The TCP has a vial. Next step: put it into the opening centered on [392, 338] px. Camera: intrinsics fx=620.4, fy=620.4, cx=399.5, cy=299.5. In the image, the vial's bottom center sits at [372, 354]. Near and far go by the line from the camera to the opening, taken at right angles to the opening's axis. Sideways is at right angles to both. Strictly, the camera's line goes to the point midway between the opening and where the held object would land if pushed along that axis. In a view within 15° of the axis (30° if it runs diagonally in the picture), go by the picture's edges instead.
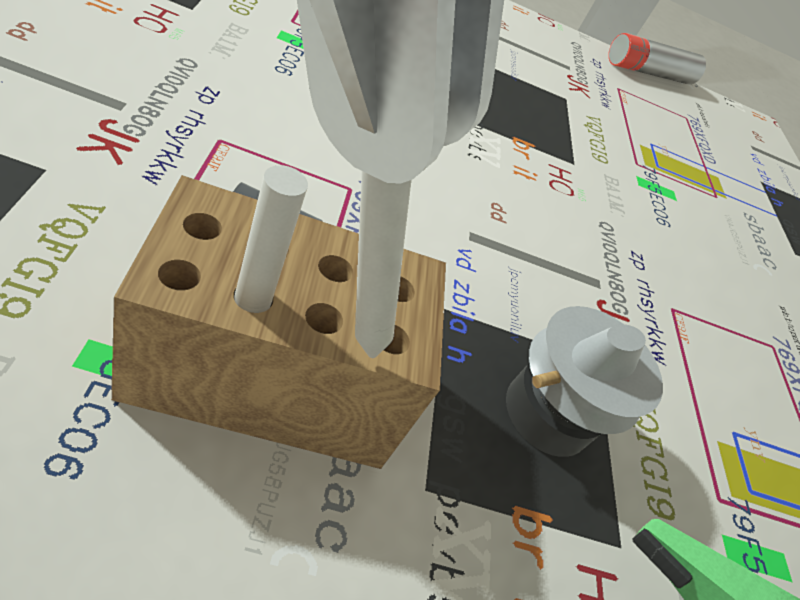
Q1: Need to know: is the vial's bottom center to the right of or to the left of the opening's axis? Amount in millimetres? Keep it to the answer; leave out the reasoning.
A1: 2.1 mm left
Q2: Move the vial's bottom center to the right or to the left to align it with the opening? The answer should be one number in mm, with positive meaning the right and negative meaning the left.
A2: 2.1
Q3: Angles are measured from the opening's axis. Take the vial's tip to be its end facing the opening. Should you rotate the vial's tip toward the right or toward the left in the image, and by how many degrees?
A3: Toward the left, 14°
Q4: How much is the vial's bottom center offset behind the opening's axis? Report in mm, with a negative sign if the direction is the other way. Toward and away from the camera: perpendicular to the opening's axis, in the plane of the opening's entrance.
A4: -9.2
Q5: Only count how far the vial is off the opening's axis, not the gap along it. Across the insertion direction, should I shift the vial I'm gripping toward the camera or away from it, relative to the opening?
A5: I should shift it away from the camera.
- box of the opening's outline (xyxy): [373, 323, 409, 354]
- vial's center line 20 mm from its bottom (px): [377, 293]
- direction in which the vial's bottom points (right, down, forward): [-0.08, 0.67, 0.74]
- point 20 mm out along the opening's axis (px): [423, 283]
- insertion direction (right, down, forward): [-0.34, 0.62, 0.71]
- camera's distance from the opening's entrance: 14.6 cm
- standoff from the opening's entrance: 2.6 mm
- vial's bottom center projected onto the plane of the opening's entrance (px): [369, 361]
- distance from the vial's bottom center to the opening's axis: 9.5 mm
